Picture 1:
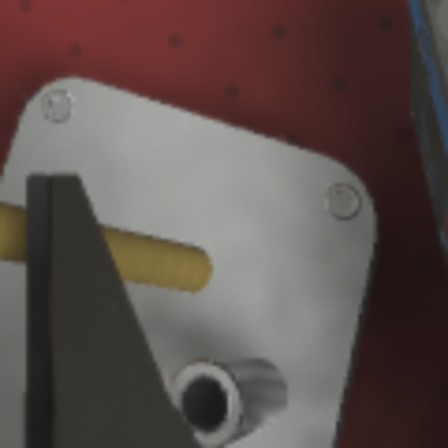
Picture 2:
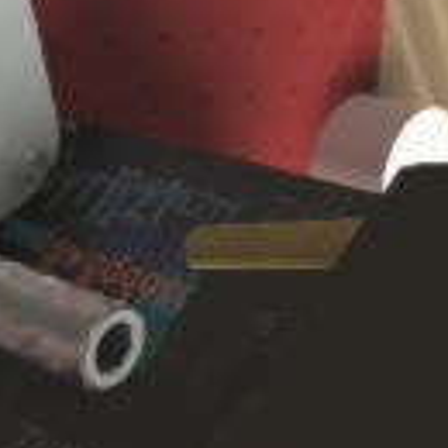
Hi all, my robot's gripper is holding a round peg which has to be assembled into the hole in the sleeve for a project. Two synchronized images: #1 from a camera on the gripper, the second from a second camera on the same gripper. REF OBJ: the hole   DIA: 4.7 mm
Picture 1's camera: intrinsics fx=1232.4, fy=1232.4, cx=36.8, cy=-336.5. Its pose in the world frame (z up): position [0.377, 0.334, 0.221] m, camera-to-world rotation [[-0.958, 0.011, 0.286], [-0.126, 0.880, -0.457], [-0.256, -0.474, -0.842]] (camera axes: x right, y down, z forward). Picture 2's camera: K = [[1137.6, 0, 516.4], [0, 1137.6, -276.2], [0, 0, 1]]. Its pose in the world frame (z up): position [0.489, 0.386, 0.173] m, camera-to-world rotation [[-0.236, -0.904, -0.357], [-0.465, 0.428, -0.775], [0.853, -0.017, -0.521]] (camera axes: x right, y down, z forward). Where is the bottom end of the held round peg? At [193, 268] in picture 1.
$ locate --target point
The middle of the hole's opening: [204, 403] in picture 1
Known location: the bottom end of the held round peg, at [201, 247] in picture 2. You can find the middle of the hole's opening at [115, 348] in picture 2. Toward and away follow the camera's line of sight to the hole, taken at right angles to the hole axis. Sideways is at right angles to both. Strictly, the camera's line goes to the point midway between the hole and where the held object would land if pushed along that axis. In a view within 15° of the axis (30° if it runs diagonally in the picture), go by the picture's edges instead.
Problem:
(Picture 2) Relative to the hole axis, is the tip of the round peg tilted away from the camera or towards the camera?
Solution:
away
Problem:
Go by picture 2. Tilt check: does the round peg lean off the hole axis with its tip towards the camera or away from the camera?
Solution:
away
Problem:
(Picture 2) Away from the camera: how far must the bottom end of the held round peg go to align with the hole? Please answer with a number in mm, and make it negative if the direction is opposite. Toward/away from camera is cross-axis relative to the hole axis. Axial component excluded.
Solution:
-4.5
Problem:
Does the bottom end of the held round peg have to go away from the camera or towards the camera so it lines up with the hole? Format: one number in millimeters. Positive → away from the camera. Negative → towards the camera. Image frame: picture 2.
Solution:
-4.5
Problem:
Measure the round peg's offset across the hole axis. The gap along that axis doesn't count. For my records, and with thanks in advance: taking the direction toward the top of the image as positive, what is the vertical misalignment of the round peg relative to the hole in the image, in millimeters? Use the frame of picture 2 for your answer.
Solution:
+11.5 mm
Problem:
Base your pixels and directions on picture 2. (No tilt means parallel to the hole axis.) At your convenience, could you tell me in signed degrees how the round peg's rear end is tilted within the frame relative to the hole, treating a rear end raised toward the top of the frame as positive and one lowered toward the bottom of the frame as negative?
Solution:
+8°
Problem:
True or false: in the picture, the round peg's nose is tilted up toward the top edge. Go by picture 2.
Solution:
False
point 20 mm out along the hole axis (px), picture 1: [172, 411]
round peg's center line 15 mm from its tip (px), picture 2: [283, 245]
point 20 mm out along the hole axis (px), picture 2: [256, 404]
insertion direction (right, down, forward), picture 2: [-0.85, 0.02, 0.52]
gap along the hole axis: 1.7 mm
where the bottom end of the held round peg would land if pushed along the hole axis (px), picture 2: [190, 244]
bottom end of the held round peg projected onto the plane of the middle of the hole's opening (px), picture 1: [195, 269]
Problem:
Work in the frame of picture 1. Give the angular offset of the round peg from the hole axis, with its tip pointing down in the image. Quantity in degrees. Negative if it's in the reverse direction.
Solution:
2
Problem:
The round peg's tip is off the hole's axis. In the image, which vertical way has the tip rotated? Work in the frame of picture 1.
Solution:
Down
